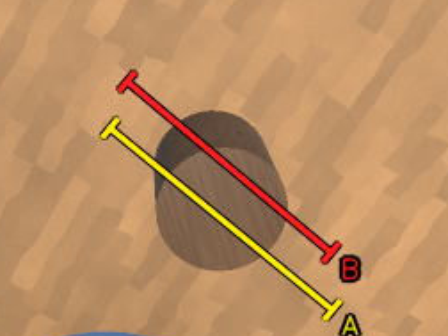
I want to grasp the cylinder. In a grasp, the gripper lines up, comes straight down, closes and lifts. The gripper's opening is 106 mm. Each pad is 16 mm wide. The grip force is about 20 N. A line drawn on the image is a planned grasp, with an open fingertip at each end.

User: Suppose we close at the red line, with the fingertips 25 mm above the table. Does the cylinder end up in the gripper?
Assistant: Yes.
